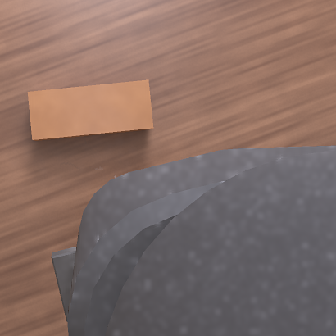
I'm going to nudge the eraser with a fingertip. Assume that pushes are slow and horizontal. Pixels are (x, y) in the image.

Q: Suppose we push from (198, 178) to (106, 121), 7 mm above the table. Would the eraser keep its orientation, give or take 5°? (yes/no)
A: no
